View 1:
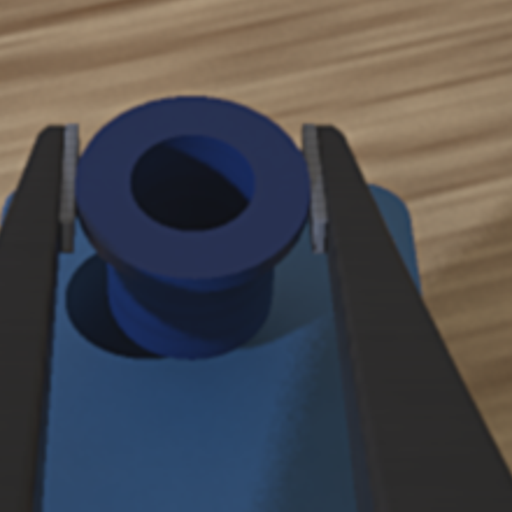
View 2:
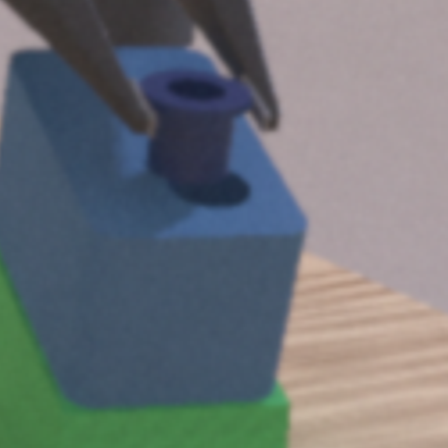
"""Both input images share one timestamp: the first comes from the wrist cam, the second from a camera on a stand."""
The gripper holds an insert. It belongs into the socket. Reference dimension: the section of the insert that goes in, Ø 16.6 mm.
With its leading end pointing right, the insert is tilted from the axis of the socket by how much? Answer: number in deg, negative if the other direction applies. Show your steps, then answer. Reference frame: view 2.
Leading end at [187, 167]
10 mm back along its center line: [192, 120]
If it were straight, that would be at [195, 124]
The difference has a component of 3.0 px left
At about 5.11 px/mm, that's 3.0 / 5.11 = 0.6 mm
Its rear end leans asin(0.6 / 10) = 3° that way, so its leading end points right
Final answer: 3

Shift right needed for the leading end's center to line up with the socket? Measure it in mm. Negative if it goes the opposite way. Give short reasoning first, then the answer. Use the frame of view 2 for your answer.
Leading end at [187, 167], socket at [209, 185]
Gap along the axis ≈ 3.1 mm
Pushed straight in, it lands at [184, 180]
Its miss has a component of 24.6 px left
Scale that way ≈ 5.06 px/mm
Offset = 24.6 / 5.06 = 4.9 mm
Final answer: 4.9

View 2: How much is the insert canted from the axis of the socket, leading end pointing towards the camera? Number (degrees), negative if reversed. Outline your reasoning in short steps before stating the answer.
If it were straight, the insert would be seen about 60° from end-on
It's seen about 68° from end-on
Its rear end leans 68 - 60 = 8° farther from the camera, so its leading end points closer to the camera
Final answer: 8
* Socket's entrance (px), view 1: [147, 297]
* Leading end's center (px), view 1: [190, 290]
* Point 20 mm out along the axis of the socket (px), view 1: [147, 145]
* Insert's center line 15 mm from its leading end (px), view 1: [192, 192]
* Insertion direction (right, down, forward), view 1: [0.00, 0.86, 0.51]
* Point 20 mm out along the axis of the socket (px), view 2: [224, 98]
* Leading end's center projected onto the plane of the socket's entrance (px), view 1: [190, 312]
